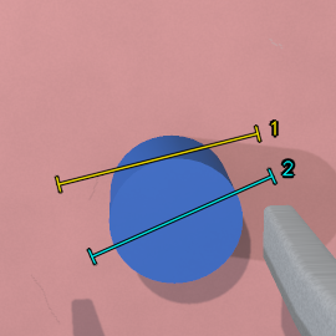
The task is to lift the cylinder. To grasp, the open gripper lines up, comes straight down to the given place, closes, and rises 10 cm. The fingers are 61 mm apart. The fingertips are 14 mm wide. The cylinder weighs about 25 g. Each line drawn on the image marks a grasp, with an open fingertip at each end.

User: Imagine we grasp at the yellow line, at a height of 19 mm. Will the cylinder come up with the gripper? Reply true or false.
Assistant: false
